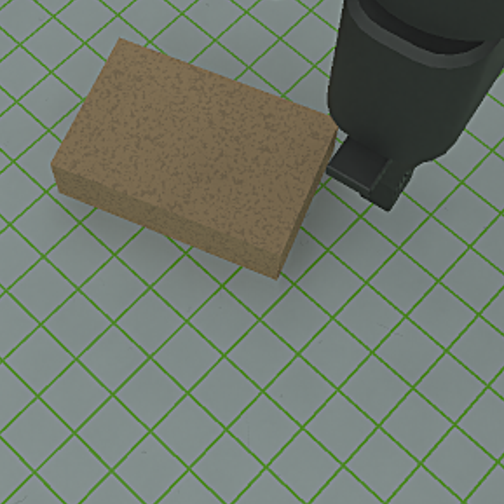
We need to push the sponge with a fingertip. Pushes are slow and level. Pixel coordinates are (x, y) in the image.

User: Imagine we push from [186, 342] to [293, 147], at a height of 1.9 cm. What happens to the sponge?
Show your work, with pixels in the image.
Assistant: In the image, it goes mostly up.
The center of mass is at [196, 156]. Projected to the push's height, it's at [196, 150].
The push's line passes right of the center of mass.
Pushing up, right of the center of mass, turns it counterclockwise.
Answer: It slides, and turns counterclockwise by about 45° (seen from above).
